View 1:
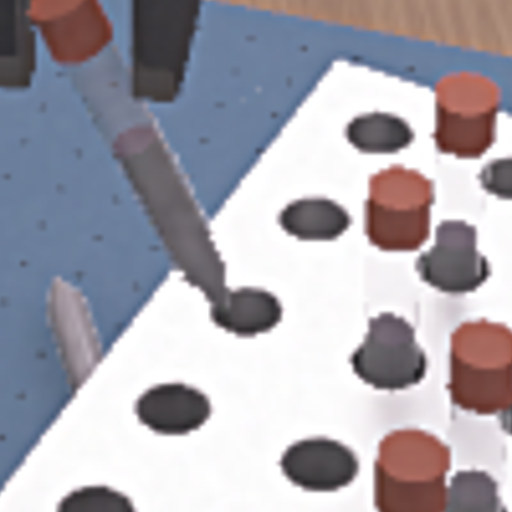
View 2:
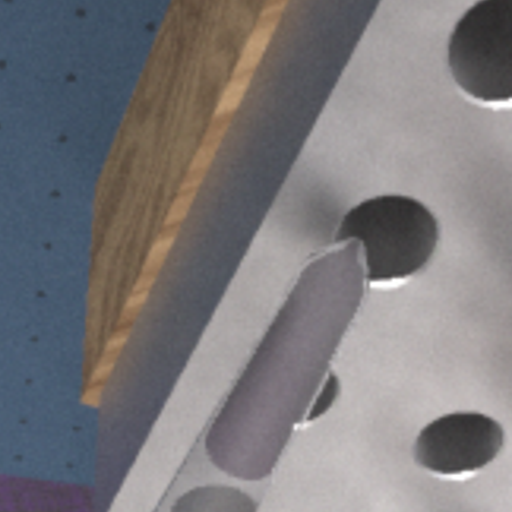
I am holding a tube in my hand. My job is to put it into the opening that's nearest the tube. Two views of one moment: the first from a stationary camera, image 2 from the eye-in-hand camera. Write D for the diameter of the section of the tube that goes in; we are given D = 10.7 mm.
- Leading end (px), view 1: (223,305)
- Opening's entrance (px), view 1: (246,310)
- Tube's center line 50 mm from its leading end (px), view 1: (125,122)
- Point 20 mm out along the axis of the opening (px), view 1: (248,235)
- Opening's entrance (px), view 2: (386,242)
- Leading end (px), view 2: (355,245)
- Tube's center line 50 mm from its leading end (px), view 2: (225,477)
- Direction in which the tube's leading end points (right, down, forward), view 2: [0.37, -0.72, 0.59]
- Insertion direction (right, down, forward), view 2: [-0.03, -0.78, 0.62]
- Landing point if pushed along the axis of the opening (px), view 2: (354,242)
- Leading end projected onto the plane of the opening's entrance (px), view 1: (223,308)

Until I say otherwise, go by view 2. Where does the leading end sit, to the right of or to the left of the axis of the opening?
Left

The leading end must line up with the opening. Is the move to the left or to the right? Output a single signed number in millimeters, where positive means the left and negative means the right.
-4.4

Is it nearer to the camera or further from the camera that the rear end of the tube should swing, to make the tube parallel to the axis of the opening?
Further

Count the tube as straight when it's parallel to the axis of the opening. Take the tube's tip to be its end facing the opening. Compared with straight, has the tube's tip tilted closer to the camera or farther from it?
Farther from the camera.

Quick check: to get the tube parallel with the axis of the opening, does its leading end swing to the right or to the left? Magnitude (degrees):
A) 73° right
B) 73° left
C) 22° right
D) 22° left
D

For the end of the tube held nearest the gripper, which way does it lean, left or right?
left
